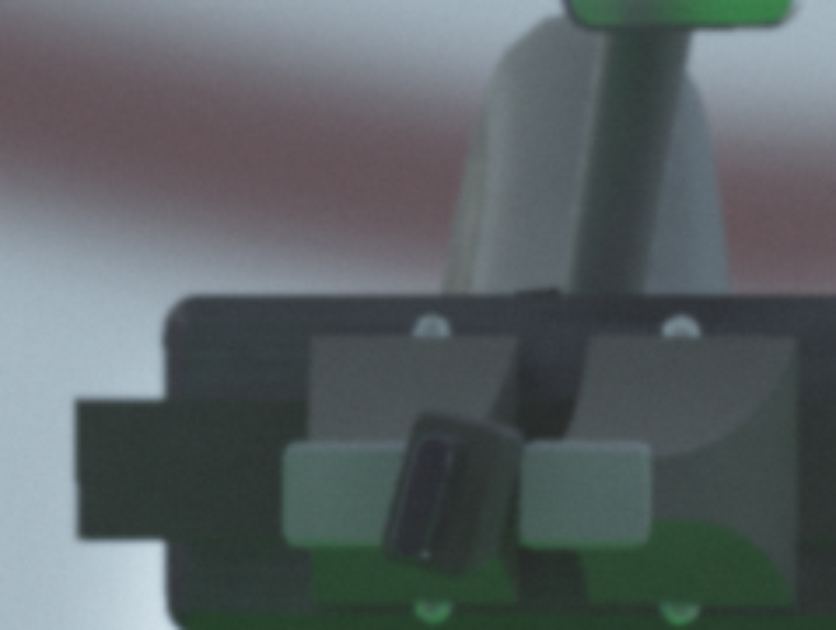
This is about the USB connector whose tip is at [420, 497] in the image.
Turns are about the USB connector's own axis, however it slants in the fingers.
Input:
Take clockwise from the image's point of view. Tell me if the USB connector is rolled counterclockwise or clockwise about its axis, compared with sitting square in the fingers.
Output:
clockwise
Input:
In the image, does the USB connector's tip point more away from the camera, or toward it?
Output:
toward
